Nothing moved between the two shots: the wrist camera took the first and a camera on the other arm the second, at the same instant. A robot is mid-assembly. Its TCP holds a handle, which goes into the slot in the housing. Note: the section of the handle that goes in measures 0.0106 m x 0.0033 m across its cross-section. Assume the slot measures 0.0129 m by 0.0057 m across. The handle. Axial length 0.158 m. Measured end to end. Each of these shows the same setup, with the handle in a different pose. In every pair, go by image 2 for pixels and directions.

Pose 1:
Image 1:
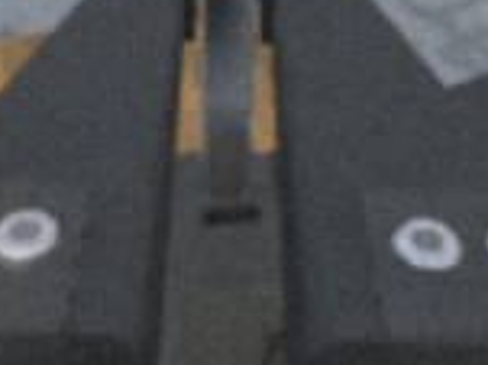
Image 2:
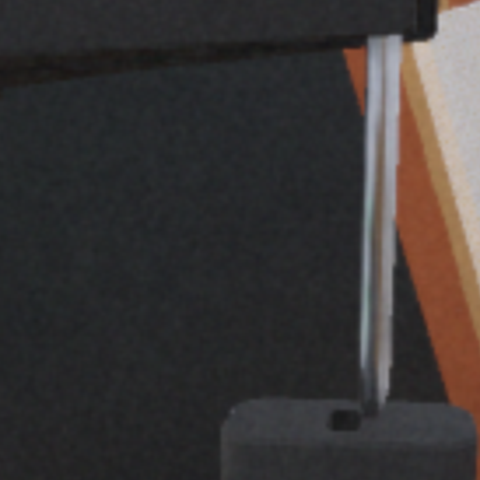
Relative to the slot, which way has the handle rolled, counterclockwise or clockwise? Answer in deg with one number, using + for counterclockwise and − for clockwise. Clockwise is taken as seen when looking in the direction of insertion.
-13
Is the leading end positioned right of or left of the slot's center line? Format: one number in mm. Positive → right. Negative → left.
+5
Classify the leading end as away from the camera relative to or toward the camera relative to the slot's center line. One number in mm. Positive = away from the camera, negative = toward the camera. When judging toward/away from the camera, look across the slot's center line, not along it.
0
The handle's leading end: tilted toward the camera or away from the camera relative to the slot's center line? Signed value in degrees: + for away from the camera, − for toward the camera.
0
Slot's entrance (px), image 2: x=345, y=420
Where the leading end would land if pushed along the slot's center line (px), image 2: x=373, y=420

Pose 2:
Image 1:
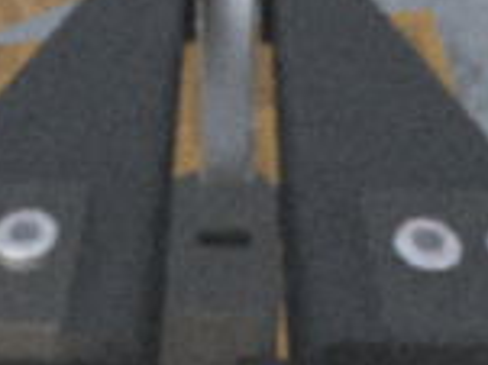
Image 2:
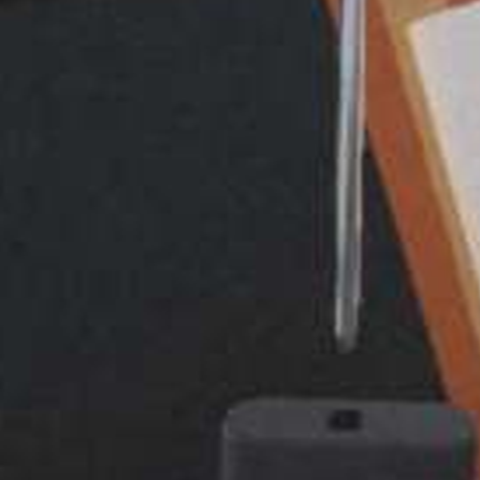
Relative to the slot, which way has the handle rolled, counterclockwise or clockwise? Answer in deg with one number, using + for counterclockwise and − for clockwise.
0
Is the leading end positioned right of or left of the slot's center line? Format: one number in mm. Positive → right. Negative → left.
0
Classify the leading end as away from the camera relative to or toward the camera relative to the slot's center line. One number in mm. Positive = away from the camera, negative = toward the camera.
0
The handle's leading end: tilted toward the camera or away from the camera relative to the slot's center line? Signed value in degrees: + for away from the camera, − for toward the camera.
0
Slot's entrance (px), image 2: x=345, y=420
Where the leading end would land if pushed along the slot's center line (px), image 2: x=345, y=420

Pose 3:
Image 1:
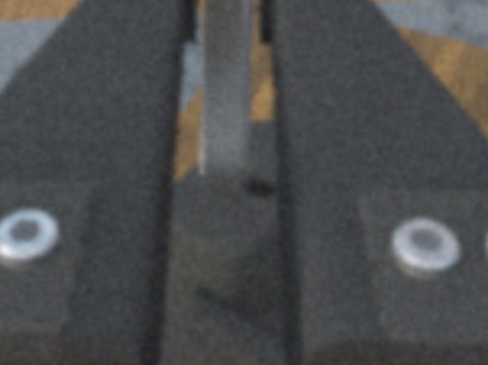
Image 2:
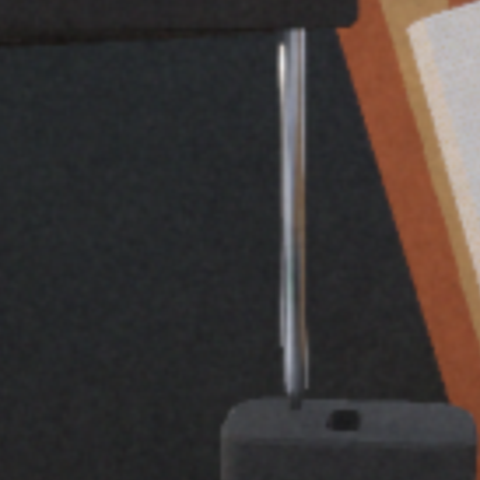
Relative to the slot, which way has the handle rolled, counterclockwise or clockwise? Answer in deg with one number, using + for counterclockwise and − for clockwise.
+9
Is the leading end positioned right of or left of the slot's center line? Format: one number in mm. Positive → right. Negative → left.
-8
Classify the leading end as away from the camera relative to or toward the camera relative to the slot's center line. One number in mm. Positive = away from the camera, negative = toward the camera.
+1
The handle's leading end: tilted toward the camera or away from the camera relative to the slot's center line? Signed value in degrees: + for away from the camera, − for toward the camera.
0
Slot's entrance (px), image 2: x=345, y=420
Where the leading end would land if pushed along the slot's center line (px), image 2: x=294, y=418
